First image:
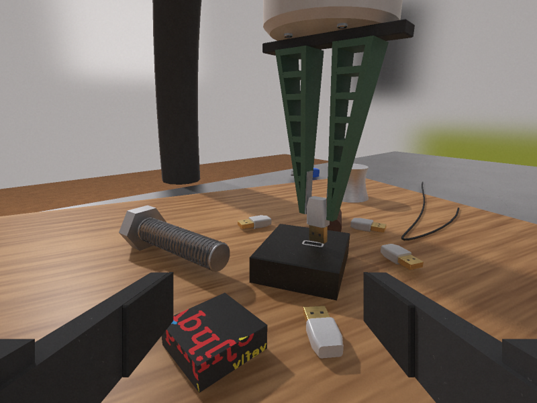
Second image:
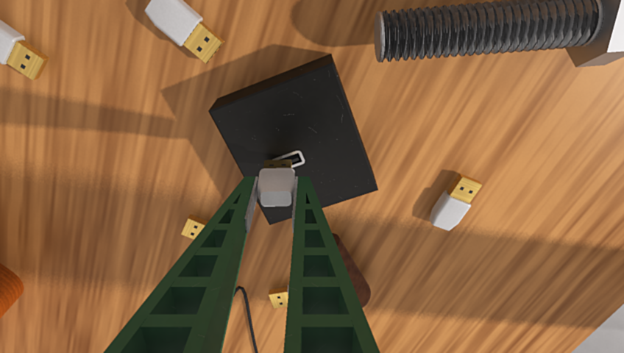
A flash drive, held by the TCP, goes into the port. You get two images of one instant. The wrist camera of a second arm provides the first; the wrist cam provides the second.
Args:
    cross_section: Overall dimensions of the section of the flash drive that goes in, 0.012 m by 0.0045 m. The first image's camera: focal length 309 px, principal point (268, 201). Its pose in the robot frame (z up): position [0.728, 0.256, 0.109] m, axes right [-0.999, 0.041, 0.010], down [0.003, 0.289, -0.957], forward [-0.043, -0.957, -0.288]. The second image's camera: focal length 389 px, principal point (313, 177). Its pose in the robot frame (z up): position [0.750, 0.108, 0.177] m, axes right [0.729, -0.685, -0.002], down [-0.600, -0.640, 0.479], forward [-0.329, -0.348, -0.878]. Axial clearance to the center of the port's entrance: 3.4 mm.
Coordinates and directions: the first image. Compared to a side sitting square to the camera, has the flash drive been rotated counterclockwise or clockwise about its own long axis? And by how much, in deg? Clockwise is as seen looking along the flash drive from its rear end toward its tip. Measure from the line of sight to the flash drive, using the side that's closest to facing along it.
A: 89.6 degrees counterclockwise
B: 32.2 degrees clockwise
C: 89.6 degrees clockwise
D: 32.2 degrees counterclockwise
B

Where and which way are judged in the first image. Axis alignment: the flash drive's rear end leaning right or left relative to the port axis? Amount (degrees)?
3.4 degrees left

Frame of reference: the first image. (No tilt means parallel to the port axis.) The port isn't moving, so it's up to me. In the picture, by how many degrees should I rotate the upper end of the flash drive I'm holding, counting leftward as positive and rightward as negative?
-3.4°

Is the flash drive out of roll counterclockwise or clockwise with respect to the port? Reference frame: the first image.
Clockwise

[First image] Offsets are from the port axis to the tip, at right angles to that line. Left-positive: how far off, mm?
-3 mm

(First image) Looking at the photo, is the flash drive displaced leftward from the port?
No

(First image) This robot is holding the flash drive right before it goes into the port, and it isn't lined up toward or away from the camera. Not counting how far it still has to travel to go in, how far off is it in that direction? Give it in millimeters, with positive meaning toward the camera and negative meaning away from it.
+2 mm

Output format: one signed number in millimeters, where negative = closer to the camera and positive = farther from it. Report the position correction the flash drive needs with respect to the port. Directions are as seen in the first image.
2

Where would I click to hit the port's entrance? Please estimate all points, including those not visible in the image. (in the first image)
(313, 243)

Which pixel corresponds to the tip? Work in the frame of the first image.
(318, 241)

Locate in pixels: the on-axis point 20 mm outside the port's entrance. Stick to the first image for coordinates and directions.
(314, 216)

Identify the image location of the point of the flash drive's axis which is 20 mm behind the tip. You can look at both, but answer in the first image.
(318, 213)

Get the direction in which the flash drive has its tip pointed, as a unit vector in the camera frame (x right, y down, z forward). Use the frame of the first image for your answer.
[0.05, 0.96, 0.27]

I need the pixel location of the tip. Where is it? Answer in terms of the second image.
(278, 164)

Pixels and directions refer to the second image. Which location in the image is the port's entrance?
(287, 161)

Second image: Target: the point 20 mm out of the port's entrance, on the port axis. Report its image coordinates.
(285, 183)

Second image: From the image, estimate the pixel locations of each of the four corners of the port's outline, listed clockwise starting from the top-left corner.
(273, 161), (298, 152), (302, 161), (277, 170)

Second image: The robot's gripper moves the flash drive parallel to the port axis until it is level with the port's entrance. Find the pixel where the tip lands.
(278, 160)

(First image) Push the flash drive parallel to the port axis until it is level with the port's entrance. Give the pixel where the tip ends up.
(317, 245)
